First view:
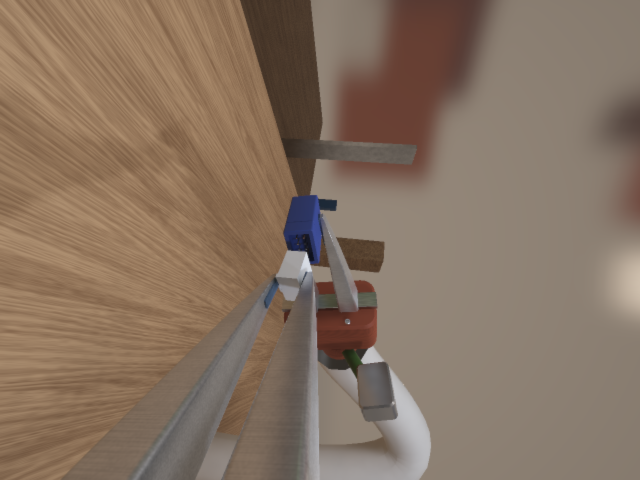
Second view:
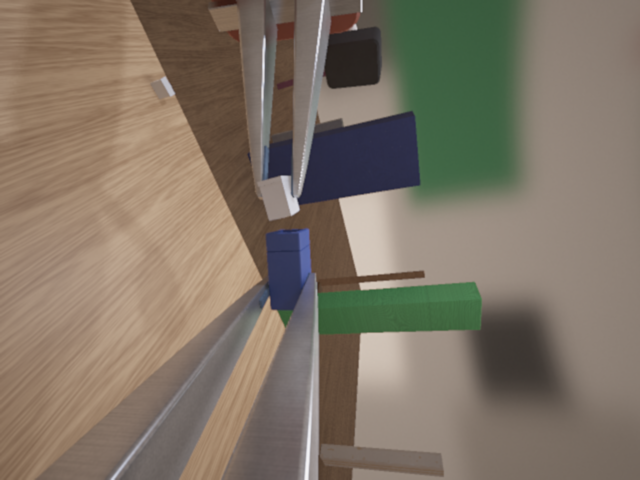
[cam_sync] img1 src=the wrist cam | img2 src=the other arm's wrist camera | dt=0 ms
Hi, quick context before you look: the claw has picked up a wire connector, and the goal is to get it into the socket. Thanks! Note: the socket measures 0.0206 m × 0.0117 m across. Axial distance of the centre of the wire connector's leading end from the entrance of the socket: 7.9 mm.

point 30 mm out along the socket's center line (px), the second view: (285, 170)
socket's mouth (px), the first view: (301, 248)
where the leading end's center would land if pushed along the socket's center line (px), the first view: (302, 253)
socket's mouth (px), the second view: (288, 230)
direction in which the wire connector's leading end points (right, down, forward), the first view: [0.22, -0.72, 0.65]
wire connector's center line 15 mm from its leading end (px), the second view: (277, 185)
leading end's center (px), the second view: (285, 215)
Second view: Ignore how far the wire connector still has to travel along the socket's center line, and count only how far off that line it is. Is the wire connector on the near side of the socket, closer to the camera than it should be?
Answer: Yes
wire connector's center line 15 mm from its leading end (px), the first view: (292, 284)
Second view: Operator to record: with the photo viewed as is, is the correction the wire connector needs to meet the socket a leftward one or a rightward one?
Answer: Rightward
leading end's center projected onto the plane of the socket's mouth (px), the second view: (286, 231)
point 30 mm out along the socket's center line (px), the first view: (295, 289)
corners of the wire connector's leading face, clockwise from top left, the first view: (287, 250), (306, 251), (313, 274), (295, 272)
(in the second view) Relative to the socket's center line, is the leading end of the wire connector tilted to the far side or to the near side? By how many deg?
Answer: far side, 4 degrees
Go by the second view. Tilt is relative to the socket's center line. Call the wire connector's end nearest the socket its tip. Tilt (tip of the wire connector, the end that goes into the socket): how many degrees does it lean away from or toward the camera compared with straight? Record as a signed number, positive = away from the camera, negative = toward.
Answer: 4°
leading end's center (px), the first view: (300, 262)
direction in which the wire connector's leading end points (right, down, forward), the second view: [0.24, 0.95, 0.19]
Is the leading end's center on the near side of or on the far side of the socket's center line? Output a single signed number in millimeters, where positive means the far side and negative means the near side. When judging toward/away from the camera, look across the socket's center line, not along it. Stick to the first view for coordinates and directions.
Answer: +3.3
